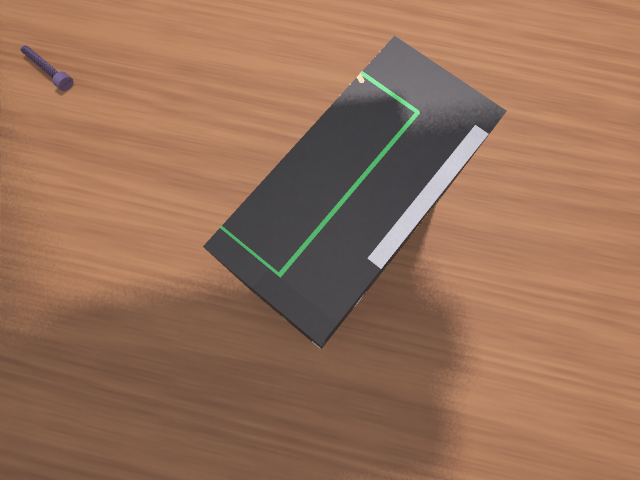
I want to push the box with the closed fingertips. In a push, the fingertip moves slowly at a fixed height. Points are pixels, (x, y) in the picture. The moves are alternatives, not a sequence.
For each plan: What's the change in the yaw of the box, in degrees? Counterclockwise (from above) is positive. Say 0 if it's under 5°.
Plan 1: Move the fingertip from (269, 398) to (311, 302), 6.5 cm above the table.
0
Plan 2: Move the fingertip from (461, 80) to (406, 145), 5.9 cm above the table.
0
